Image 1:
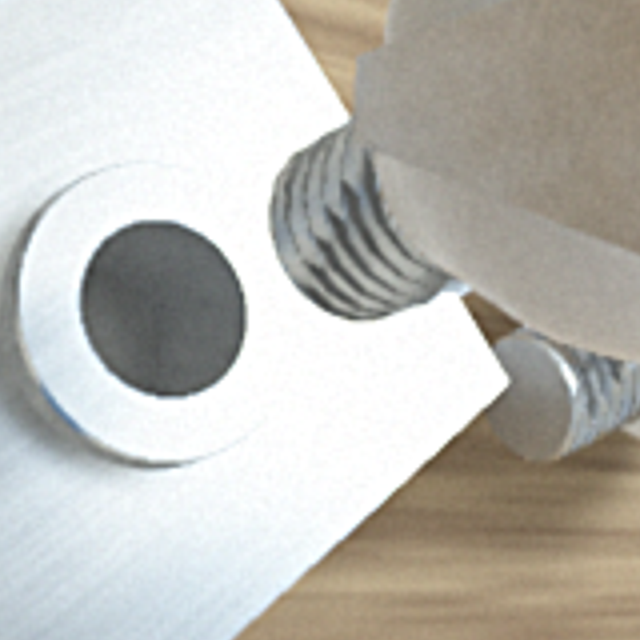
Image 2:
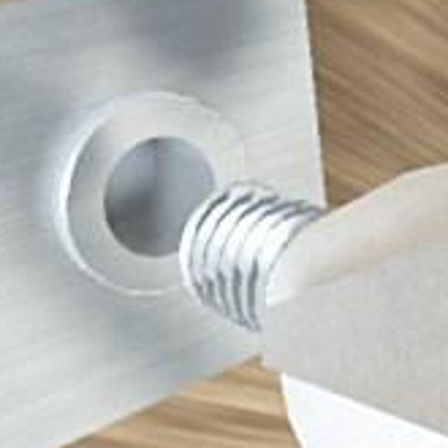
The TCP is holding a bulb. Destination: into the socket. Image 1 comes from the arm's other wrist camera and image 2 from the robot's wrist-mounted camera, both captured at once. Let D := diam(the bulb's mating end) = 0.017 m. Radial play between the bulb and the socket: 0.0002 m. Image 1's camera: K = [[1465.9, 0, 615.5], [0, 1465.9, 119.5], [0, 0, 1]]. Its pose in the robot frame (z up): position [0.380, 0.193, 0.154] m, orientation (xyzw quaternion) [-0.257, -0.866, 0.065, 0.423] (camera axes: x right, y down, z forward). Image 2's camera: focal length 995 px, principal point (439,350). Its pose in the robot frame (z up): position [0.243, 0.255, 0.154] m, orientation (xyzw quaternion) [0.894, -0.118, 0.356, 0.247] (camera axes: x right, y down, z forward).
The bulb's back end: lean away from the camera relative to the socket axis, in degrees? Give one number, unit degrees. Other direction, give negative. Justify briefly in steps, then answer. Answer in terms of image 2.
Leading end at (234,245)
10 mm back along its center line: (287,269)
If it were straight, that would be at (283,270)
The difference has a component of 2.7 px away from the camera
At about 6.57 px/mm, that's 2.7 / 6.57 = 0.4 mm
Its back end leans asin(0.4 / 10) = 2° that way, so its leading end points towards the camera
Answer: 2

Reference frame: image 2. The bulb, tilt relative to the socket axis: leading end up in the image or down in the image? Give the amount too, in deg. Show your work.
Leading end at (234,245)
10 mm back along its center line: (287,269)
If it were straight, that would be at (283,270)
The difference has a component of 2.4 px up in the image
At about 8.59 px/mm, that's 2.4 / 8.59 = 0.3 mm
Its back end leans asin(0.3 / 10) = 2° that way, so its leading end points down in the image
Answer: Down, 2 deg

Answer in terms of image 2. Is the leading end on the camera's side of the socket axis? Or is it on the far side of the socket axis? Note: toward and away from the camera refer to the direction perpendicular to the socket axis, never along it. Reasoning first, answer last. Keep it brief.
Image 2: leading end at (234,245), socket at (162,198)
Image 1: leading end at (349,231), socket at (167,307)
Let g be the gap along the axis, d the offset away from image 2's camera, and s the offset downward in image 2
s ≈ 1.3 mm
In image 2 it looks 10.0 mm out along the axis: 0.55 g + 0.83 d - 0.01 s = 10.0
In image 1 it looks 15.8 mm out along the axis: 0.54 g - 0.69 d + 0.49 s = 15.8
Solving: g = 23.6 mm, d = -3.5 mm
Answer: Camera's side
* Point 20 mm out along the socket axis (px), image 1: (287,248)
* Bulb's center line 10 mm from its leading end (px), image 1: (417,198)
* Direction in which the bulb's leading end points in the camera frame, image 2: [-0.73, -0.34, 0.59]
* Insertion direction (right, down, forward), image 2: [-0.69, -0.36, 0.62]
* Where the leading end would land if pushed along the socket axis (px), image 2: (137,196)
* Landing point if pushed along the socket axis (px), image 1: (204,301)
